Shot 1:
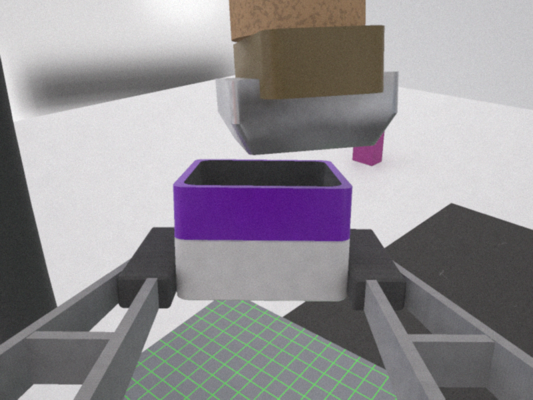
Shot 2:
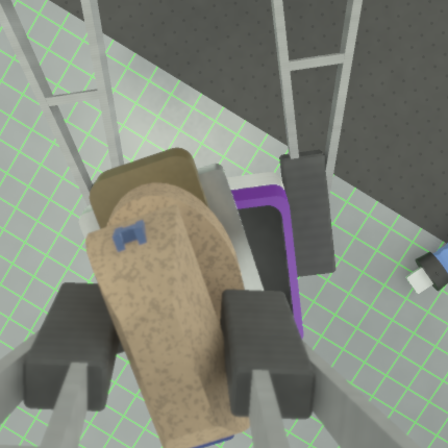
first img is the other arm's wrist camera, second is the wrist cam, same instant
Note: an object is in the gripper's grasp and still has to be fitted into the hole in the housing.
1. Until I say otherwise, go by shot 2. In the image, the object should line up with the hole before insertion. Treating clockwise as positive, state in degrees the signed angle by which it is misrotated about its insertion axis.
-10°

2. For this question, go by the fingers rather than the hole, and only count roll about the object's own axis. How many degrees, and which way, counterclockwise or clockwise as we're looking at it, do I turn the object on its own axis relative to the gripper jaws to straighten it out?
21 degrees clockwise

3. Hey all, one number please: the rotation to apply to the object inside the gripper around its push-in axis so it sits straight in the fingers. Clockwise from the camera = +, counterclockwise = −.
21°

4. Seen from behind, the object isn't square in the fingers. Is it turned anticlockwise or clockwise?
anticlockwise

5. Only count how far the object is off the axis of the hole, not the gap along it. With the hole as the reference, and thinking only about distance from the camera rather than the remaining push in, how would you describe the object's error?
Closer to the camera than the target

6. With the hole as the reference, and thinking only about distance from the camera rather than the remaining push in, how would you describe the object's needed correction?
Further from the camera

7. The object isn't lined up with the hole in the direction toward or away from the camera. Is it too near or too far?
Too near

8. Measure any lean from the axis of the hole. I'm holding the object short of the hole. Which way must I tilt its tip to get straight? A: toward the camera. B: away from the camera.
A

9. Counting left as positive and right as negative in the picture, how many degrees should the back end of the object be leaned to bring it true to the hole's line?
3°

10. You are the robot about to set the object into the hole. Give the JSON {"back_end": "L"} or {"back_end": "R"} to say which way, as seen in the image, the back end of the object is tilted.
{"back_end": "R"}

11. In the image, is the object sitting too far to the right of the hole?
No
